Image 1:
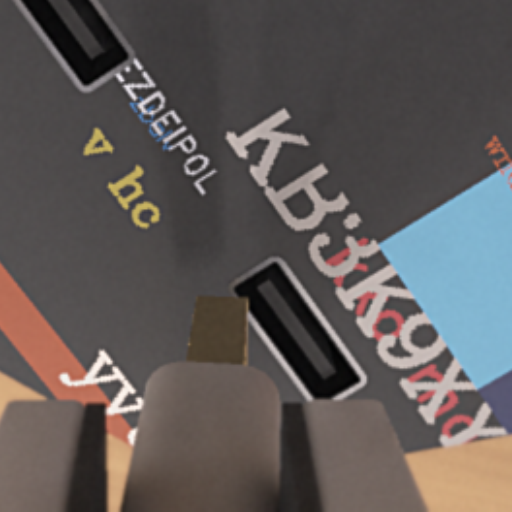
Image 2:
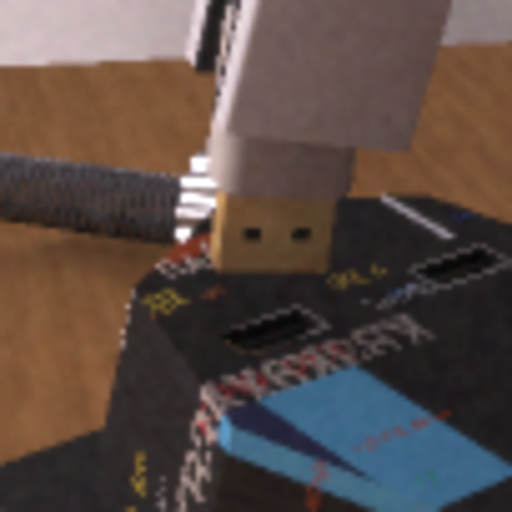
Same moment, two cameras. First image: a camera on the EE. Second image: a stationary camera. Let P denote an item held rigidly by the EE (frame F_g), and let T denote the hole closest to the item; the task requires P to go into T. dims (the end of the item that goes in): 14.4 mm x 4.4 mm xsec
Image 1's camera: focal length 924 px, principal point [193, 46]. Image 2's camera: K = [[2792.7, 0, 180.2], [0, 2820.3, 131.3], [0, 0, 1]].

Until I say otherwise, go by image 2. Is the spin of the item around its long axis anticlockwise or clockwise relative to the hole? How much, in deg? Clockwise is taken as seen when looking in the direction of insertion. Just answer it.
clockwise, 34°
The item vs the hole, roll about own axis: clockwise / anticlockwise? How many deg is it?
clockwise, 34°
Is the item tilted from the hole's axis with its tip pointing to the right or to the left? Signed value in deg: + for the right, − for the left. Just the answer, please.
5
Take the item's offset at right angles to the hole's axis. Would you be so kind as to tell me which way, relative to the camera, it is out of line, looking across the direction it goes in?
Away from the camera
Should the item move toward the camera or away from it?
toward
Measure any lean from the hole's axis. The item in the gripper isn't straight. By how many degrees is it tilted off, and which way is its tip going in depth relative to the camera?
4°, tip toward the camera
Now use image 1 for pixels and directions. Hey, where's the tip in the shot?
[221, 367]
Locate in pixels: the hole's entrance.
[298, 334]
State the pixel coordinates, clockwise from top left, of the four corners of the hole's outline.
[231, 287], [276, 259], [362, 380], [318, 406]
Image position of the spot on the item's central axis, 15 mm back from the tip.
[208, 497]
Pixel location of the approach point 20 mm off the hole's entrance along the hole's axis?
[330, 483]
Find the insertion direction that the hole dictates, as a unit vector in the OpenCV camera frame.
[-0.01, -0.23, 0.97]
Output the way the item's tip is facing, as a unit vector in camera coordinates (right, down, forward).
[0.09, -0.29, 0.95]
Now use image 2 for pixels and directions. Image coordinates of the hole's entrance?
[272, 330]
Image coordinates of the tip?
[267, 266]
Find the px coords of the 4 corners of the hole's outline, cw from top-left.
[218, 335], [298, 308], [326, 326], [246, 353]
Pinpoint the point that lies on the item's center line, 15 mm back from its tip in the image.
[281, 155]
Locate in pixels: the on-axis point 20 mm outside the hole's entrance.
[306, 188]
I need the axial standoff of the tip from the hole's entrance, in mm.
5.1 mm
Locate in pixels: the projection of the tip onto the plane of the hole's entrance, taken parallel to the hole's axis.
[259, 301]
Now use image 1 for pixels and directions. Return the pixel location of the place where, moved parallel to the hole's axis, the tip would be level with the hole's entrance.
[219, 336]
